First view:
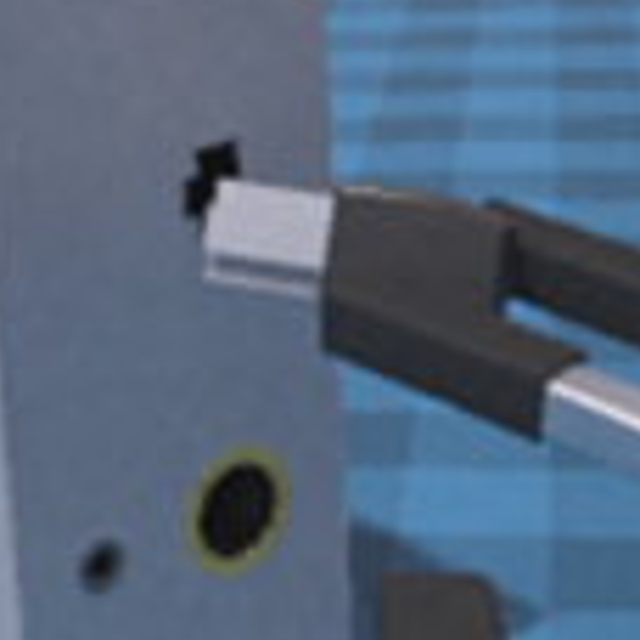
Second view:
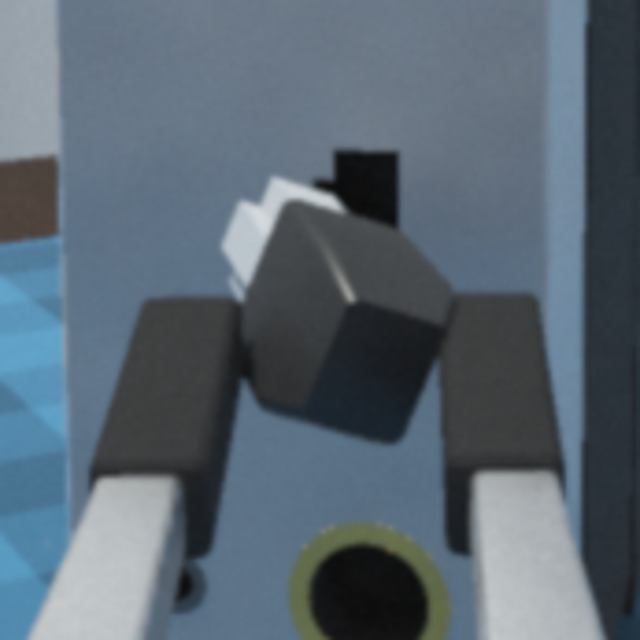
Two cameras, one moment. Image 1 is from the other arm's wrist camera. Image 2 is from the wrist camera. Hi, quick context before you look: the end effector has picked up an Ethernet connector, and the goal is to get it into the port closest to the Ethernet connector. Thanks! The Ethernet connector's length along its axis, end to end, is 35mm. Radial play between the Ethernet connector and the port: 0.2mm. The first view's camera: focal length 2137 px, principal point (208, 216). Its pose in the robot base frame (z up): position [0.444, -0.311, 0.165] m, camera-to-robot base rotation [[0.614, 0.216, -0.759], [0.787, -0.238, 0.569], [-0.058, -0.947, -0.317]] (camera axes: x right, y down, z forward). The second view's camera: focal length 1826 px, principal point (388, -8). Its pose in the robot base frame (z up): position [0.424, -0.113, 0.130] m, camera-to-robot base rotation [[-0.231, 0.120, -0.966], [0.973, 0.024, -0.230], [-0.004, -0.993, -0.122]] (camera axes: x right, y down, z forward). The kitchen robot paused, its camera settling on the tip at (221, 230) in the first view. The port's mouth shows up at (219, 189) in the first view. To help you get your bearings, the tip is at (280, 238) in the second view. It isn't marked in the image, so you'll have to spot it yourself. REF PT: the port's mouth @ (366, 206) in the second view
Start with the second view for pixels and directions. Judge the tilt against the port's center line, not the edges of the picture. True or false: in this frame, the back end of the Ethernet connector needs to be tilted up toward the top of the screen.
True
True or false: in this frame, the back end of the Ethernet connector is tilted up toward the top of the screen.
False
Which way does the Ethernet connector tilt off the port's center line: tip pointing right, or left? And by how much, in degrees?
30 degrees left
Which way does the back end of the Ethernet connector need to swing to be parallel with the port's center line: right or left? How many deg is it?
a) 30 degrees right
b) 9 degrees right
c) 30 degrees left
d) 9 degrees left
c
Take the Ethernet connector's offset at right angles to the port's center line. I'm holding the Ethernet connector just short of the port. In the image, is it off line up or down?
down
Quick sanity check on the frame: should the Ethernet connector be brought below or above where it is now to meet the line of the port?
Above
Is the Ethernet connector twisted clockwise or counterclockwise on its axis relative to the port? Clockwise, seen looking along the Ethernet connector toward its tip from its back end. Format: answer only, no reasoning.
clockwise
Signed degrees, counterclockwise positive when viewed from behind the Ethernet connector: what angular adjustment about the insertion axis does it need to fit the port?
+23
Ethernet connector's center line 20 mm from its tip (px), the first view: (381, 256)
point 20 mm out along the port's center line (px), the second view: (314, 256)
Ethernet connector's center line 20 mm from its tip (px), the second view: (330, 309)
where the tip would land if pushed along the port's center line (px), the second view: (304, 217)
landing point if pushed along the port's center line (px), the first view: (177, 214)
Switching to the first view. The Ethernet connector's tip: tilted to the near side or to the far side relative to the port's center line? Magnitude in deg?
29 degrees to the near side
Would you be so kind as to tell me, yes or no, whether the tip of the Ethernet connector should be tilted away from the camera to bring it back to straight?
Yes
